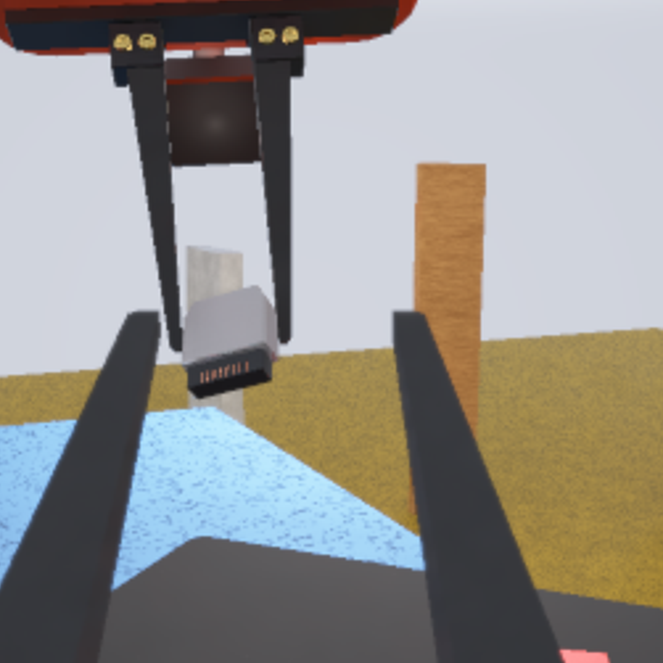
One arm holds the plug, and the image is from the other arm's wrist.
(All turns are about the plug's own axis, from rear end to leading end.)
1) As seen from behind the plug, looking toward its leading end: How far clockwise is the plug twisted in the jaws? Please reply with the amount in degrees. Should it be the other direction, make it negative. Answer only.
24
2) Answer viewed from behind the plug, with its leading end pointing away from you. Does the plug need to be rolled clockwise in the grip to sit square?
no
